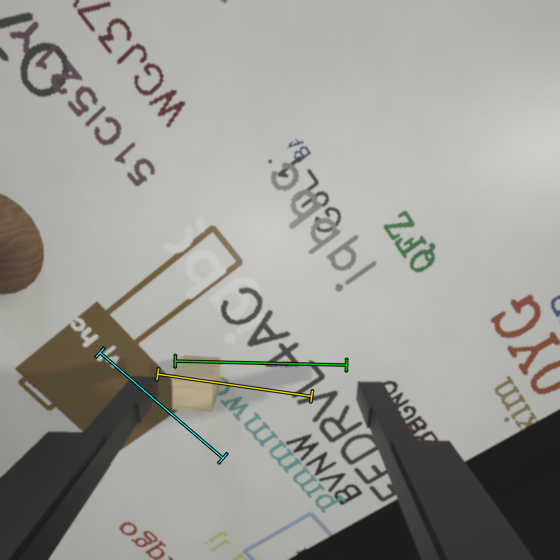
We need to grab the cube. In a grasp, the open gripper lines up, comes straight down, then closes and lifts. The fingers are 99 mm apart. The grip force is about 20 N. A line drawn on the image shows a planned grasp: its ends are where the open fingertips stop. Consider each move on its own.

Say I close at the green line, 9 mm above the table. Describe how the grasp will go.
A finger catches its edge, and pushes it aside.

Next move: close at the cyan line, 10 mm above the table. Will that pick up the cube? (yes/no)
no

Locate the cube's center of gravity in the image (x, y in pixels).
(197, 382)
